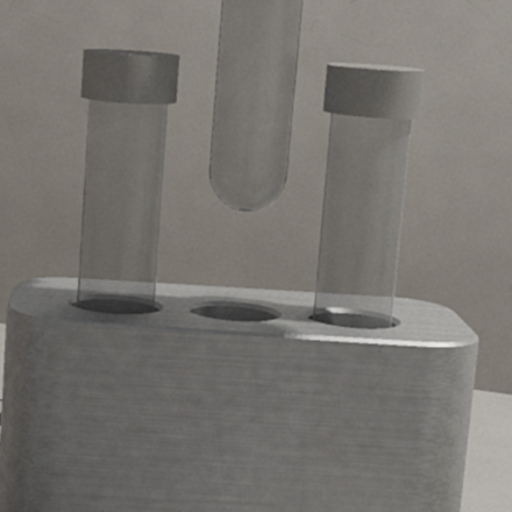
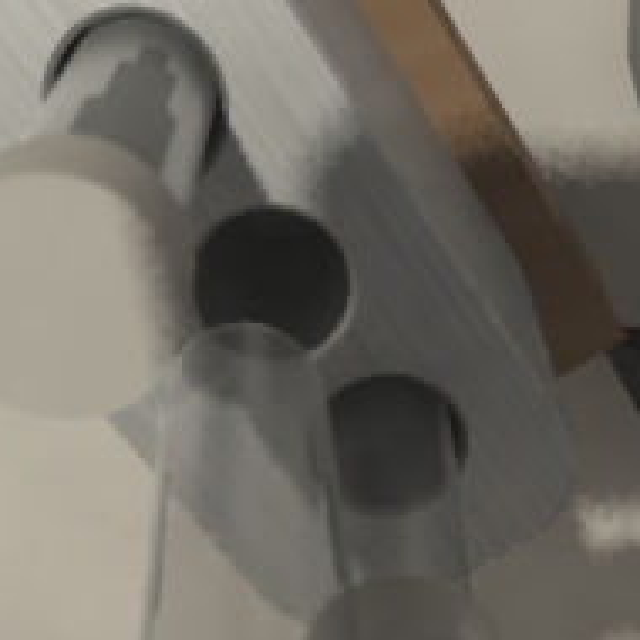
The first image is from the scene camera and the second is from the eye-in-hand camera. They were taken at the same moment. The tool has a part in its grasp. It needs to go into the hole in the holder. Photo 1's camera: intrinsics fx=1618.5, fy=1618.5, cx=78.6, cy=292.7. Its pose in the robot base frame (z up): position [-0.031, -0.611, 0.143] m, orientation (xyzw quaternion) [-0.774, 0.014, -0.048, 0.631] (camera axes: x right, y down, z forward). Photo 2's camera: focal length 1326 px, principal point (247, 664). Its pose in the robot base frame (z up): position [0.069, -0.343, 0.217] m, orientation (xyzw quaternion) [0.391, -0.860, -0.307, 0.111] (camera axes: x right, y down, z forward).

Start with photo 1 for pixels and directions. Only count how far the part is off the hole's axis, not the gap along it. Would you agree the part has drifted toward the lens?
No

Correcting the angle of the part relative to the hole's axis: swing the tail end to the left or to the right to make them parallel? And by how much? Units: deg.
0 degrees

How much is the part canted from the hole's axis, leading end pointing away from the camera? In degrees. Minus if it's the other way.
4

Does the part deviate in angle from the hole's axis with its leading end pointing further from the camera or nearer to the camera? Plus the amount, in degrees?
4 degrees further
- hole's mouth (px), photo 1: (233, 311)
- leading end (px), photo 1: (245, 210)
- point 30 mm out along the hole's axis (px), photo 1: (245, 159)
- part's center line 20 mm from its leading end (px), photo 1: (253, 109)
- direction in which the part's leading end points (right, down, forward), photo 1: [-0.05, 0.96, 0.27]
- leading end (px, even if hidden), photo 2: (242, 374)
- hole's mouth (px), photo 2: (270, 290)
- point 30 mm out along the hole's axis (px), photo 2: (259, 419)
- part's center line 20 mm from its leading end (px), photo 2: (245, 469)
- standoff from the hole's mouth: 19.8 mm
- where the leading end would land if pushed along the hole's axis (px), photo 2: (252, 294)
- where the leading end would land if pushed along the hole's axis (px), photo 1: (237, 309)

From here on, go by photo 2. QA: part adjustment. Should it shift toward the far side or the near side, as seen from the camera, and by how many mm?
Near side, 0.6 mm
